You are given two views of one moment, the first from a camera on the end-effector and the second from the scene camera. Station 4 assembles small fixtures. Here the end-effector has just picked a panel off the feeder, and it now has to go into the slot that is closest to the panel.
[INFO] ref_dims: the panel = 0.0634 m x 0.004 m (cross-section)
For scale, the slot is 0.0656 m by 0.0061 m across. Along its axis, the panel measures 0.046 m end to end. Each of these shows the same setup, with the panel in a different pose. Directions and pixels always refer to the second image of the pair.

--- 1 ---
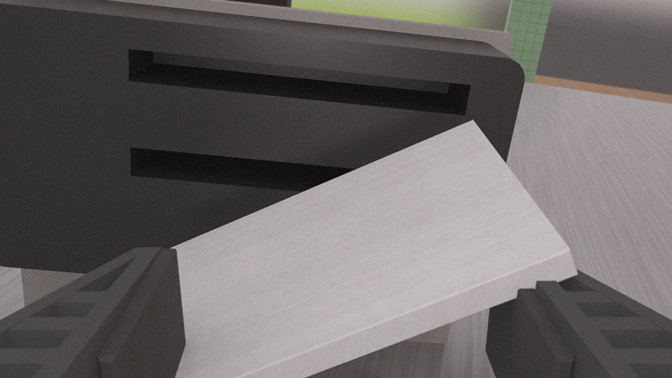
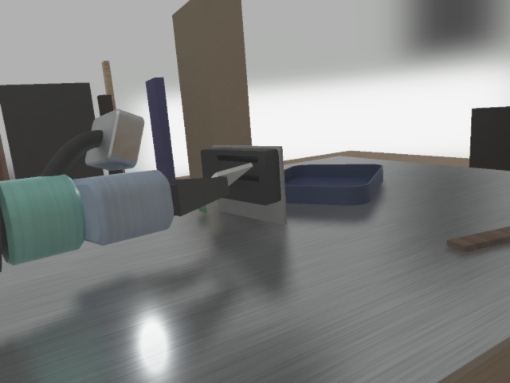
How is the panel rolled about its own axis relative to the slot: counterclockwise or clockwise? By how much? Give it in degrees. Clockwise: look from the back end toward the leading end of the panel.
counterclockwise, 30.3 deg
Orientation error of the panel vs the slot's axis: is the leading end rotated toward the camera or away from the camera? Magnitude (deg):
away, 1.2 deg
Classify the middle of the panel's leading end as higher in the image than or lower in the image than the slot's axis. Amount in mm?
lower, 1.0 mm
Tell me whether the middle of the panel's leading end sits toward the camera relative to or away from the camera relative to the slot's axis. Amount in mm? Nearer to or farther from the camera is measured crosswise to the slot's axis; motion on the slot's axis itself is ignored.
toward, 5.7 mm
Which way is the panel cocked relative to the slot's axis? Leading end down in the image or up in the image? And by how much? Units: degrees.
up, 3.3 deg
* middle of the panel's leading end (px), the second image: (235, 178)
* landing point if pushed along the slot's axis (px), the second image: (241, 176)
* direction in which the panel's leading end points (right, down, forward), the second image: [0.70, -0.24, 0.67]

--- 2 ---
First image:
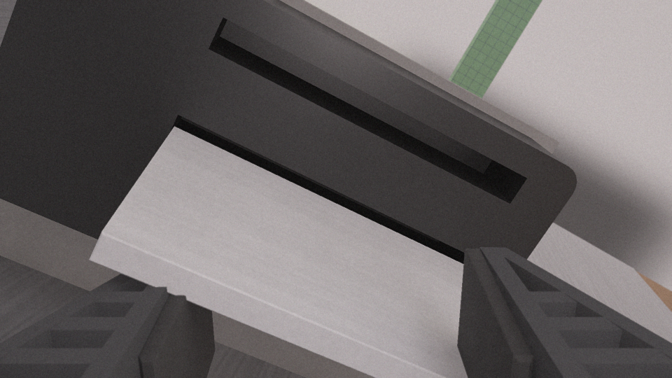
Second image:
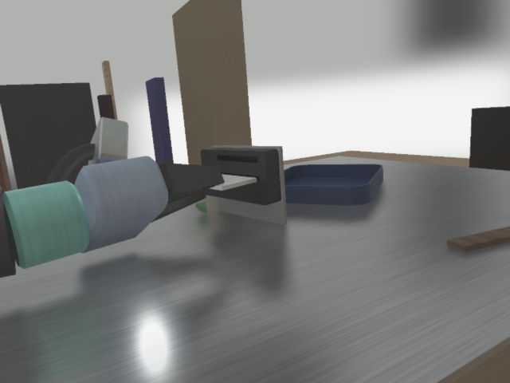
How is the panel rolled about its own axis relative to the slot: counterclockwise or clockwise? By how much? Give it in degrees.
0.0 deg
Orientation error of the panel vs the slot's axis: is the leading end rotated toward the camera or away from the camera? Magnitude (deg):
0.0 deg
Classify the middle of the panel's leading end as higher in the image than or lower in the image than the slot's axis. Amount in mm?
lower, 0.6 mm
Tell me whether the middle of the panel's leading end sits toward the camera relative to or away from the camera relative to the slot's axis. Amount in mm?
away, 0.8 mm
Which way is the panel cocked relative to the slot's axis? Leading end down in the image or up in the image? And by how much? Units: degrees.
0.0 deg
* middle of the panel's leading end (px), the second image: (236, 177)
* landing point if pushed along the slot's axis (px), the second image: (237, 177)
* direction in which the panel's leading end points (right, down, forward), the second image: [0.73, -0.19, 0.66]

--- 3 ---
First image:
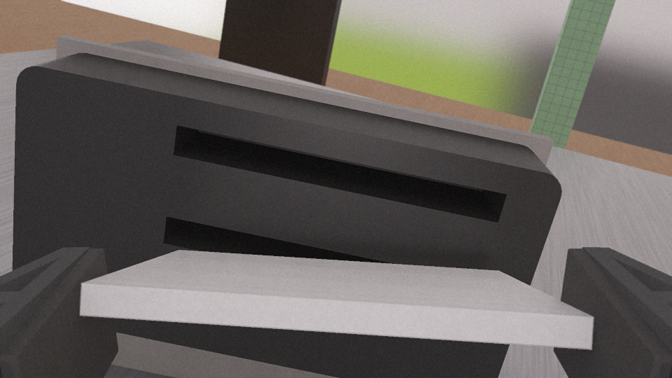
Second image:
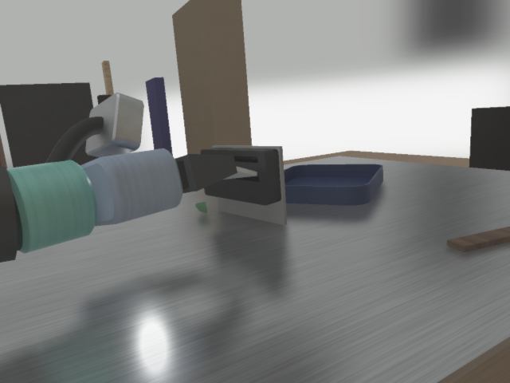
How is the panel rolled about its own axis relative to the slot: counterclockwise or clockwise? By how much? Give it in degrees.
counterclockwise, 8.4 deg
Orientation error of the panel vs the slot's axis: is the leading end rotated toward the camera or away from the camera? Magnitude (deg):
away, 3.0 deg
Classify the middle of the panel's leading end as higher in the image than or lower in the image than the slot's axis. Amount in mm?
higher, 0.8 mm
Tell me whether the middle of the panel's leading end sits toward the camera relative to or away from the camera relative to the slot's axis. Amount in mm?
toward, 3.9 mm
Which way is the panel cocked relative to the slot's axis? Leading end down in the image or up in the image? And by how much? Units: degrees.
down, 20.0 deg
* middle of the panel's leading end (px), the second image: (236, 176)
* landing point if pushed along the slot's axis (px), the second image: (239, 175)
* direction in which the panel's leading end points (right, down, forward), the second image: [0.73, 0.16, 0.67]
